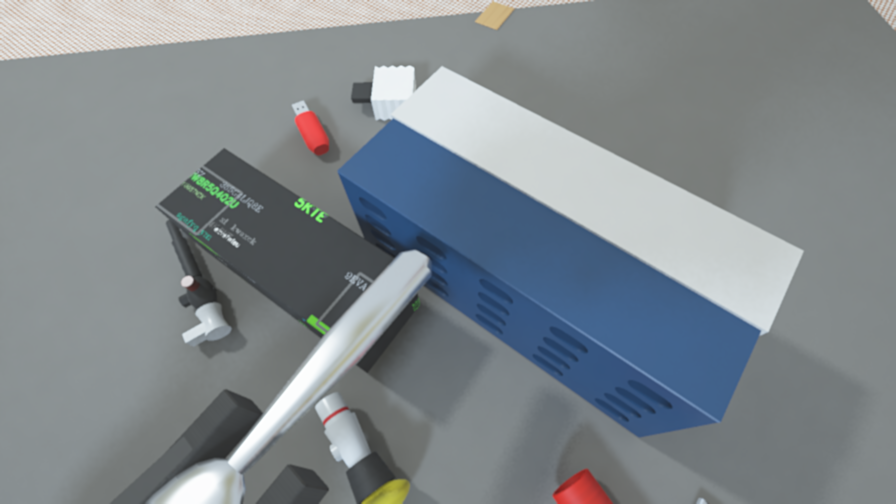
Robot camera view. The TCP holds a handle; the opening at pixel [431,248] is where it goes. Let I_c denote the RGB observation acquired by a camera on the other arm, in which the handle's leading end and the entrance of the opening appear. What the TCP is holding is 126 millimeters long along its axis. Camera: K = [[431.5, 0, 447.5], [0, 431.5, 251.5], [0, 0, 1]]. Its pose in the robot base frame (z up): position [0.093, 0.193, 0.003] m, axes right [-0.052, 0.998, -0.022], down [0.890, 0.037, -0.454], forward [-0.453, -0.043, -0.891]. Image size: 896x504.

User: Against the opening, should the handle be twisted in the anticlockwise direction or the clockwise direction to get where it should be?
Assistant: clockwise
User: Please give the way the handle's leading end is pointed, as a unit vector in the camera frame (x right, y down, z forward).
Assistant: [0.58, -0.68, 0.44]
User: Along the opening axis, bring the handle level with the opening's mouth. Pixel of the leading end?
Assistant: (440, 236)
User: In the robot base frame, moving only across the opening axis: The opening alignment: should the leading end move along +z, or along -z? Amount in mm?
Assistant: -z, 16.0 mm
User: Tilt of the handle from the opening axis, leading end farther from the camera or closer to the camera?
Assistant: Farther
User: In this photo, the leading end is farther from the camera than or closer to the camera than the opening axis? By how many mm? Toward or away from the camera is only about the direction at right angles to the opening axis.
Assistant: Closer, 16.9 mm
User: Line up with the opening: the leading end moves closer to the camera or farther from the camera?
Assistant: Farther
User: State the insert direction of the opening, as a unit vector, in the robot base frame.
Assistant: [-0.83, 0.56, 0.00]
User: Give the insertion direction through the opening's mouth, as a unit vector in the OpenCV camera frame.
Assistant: [0.60, -0.72, 0.35]
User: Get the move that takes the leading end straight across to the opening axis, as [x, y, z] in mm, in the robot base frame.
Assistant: [-3.1, -4.5, -16.0]
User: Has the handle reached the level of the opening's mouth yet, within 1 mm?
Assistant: No
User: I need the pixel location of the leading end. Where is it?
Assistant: (421, 257)
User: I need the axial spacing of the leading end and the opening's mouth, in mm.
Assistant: 11.0 mm
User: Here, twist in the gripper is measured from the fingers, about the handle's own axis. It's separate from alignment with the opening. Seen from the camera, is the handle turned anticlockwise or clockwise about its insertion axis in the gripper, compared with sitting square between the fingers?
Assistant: Clockwise
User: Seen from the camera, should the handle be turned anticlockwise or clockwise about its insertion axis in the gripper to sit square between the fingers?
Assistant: Anticlockwise
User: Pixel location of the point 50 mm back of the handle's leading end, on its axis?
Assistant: (325, 365)
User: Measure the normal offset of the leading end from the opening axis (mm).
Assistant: 16.9 mm
